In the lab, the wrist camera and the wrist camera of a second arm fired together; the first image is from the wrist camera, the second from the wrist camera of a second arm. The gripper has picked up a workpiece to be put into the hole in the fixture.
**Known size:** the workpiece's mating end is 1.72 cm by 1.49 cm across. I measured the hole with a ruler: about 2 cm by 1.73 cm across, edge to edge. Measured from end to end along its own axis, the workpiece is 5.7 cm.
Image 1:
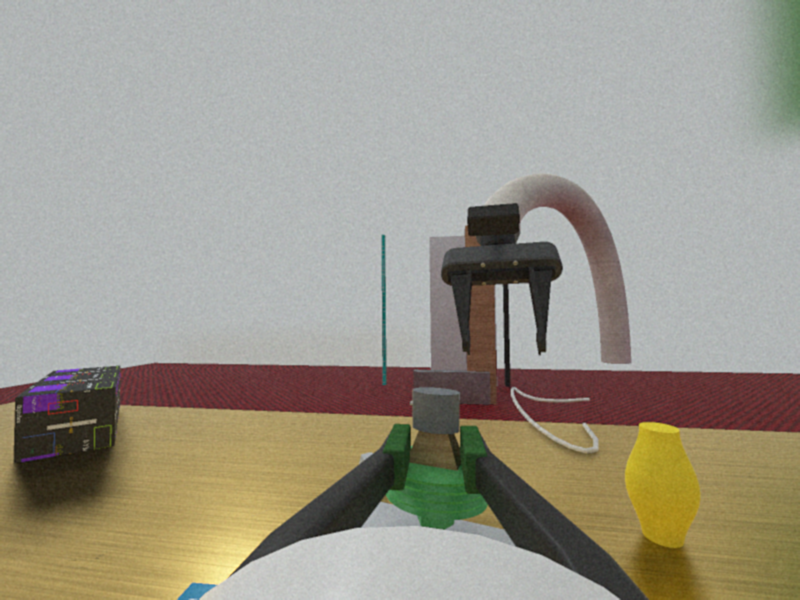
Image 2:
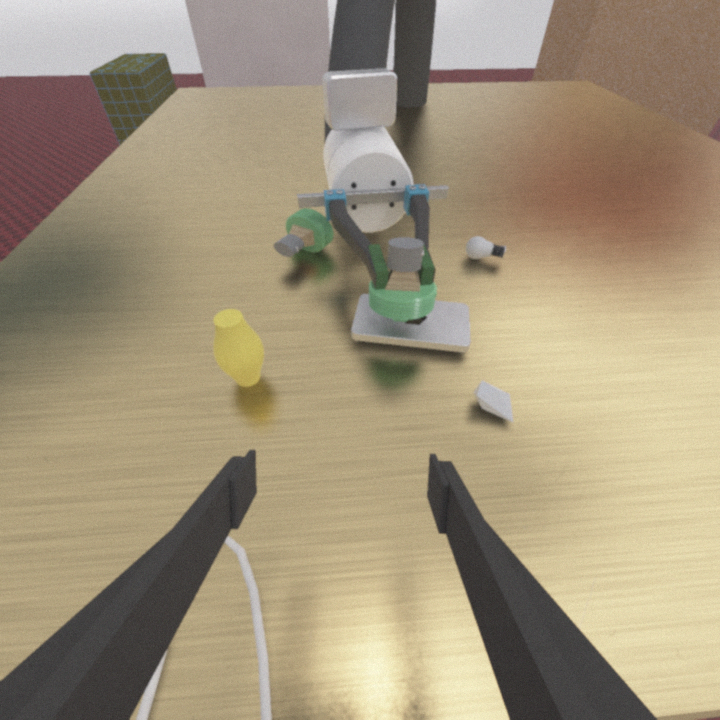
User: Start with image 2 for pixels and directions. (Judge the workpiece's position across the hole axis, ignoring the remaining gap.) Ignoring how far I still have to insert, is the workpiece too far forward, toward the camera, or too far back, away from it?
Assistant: It's too far forward.
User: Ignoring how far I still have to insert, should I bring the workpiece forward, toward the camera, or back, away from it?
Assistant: I should bring it back.
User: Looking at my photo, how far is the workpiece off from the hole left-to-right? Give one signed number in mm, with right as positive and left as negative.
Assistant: -9 mm
